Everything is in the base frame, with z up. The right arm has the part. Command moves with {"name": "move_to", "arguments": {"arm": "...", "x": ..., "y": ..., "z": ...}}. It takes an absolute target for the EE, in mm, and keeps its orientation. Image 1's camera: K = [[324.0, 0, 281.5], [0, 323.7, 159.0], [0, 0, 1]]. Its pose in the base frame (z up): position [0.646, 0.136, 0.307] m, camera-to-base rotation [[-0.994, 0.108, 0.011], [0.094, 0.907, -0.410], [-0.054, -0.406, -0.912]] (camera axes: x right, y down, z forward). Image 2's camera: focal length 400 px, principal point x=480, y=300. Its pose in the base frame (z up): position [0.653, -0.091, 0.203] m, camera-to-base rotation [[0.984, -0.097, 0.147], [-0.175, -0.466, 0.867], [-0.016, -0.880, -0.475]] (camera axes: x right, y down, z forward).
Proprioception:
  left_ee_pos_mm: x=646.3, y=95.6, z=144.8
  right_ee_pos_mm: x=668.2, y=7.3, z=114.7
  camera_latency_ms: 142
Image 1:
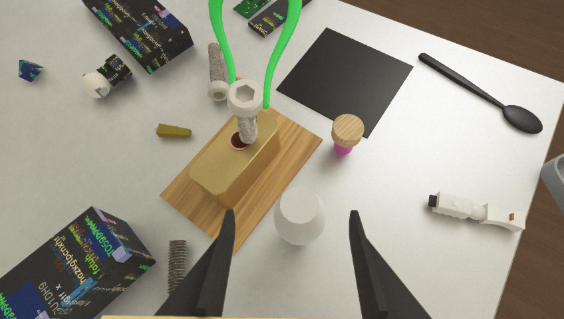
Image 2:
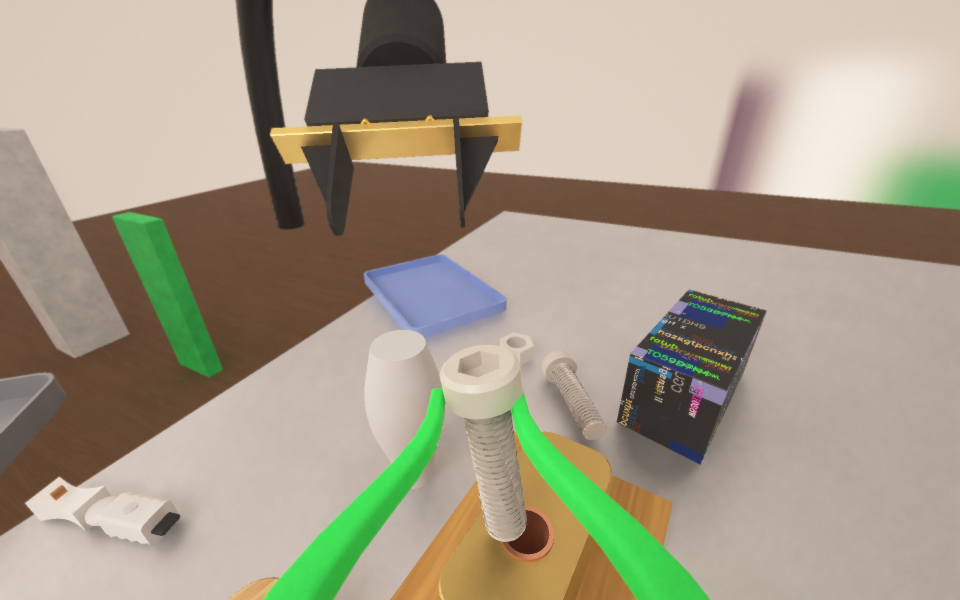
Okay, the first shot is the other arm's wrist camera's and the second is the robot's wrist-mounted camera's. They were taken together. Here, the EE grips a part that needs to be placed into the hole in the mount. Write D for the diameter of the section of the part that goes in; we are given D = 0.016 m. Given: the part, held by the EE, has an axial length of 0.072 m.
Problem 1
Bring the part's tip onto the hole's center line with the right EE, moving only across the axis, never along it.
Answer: {"name": "move_to", "arguments": {"arm": "right", "x": 676.2, "y": 6.6, "z": 114.7}}
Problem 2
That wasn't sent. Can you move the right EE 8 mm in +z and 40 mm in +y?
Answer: {"name": "move_to", "arguments": {"arm": "right", "x": 668.2, "y": 47.3, "z": 122.7}}
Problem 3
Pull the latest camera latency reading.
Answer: 142 ms
